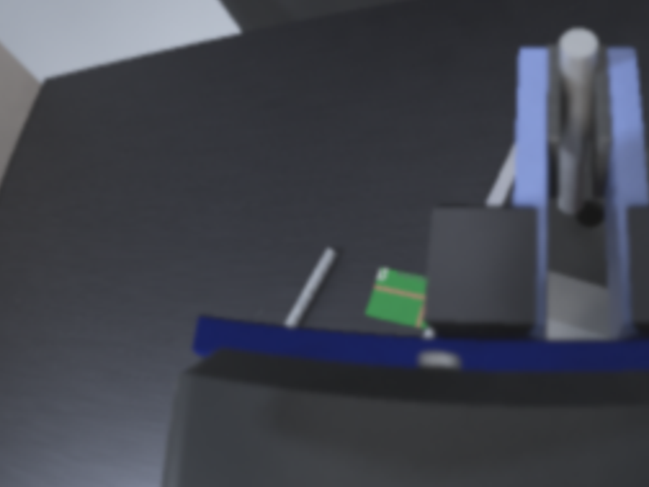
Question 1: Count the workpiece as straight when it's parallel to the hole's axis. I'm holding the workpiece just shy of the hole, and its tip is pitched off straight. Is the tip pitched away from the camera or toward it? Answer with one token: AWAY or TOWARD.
AWAY

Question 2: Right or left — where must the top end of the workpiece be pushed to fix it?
It must be pushed to the left.

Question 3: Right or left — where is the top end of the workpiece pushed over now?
It is pushed over to the right.

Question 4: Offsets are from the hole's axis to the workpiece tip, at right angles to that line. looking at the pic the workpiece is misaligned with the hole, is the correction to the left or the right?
to the right
